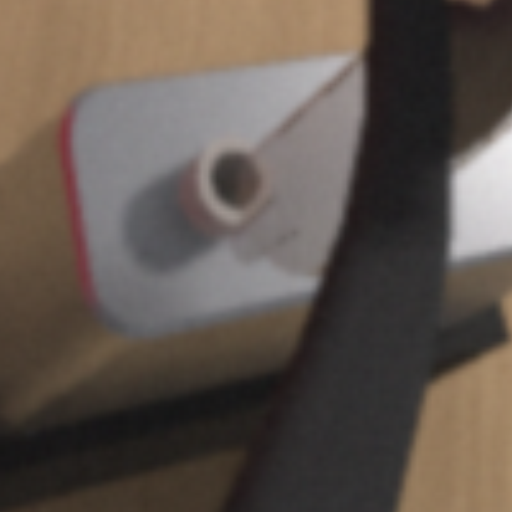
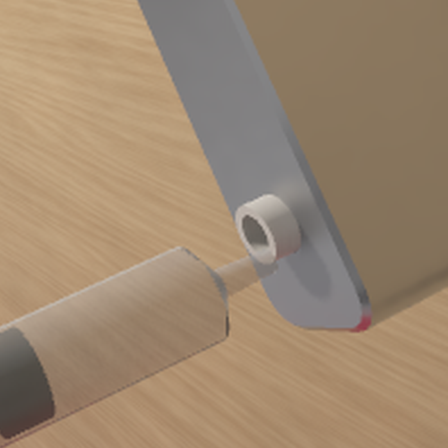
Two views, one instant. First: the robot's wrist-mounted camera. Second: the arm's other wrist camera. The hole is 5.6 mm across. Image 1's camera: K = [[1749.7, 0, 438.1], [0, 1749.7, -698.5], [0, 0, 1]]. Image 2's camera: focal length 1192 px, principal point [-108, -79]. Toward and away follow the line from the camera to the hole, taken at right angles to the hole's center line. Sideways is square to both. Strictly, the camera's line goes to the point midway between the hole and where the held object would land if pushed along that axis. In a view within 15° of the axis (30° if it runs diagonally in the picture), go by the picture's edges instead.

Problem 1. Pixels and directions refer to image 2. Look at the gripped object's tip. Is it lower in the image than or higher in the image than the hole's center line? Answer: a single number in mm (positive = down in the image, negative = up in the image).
+3.7
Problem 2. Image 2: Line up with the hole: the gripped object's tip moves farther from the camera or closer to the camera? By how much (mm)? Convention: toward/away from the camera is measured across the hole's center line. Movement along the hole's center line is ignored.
6.4 mm farther
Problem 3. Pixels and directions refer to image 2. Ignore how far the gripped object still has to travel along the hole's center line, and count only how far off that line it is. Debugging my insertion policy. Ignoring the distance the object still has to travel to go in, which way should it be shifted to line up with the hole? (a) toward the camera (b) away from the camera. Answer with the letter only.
b
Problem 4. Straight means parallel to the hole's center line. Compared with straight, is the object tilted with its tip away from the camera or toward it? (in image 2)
It's tilted with its tip toward the camera.
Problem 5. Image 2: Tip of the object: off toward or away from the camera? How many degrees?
Toward, 3°
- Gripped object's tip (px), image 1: [244, 248]
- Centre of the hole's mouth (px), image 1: [235, 179]
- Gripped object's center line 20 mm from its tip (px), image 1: [344, 164]
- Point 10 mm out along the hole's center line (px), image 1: [282, 143]
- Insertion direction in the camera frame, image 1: [-0.52, 0.63, 0.58]
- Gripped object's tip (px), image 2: [270, 260]
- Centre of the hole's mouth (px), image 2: [255, 234]
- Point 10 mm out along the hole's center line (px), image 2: [194, 263]
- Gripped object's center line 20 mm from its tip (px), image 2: [138, 322]
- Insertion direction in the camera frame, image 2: [0.90, -0.29, 0.32]
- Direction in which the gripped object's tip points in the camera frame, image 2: [0.91, -0.31, 0.27]
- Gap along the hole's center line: 3.3 mm
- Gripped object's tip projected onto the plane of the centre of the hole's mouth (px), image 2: [290, 250]
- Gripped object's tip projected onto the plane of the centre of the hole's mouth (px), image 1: [229, 259]
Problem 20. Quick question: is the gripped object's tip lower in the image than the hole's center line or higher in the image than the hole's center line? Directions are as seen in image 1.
Lower
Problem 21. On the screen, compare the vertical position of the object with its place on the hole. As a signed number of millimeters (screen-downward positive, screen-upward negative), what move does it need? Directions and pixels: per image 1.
-5.6 mm
